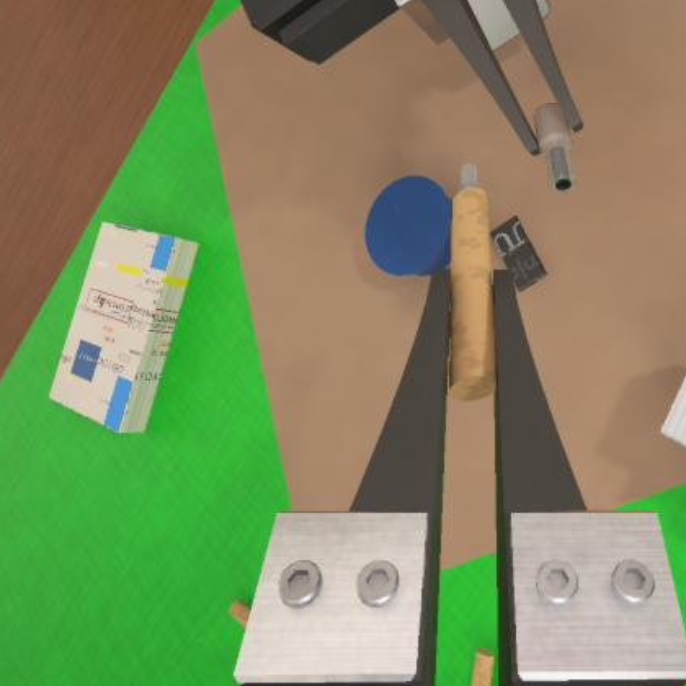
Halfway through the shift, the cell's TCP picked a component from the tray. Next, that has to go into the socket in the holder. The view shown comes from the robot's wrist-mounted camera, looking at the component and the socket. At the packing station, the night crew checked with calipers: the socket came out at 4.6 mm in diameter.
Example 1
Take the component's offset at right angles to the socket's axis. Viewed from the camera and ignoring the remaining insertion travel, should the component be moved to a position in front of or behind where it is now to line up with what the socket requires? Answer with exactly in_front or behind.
behind
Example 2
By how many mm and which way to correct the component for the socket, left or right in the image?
25.7 mm right
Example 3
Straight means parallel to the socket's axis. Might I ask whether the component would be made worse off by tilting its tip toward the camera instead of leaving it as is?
No
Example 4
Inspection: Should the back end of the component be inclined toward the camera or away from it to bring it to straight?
The back end should be inclined 16° away from the camera.
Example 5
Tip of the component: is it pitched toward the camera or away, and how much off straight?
Away, 16°
